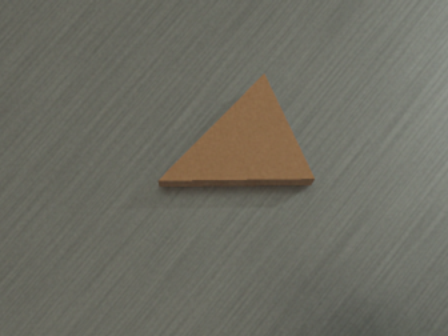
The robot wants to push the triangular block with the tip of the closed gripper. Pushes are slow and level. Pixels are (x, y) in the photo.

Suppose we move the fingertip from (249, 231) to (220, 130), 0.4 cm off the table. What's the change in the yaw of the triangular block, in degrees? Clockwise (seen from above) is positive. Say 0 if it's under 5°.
31
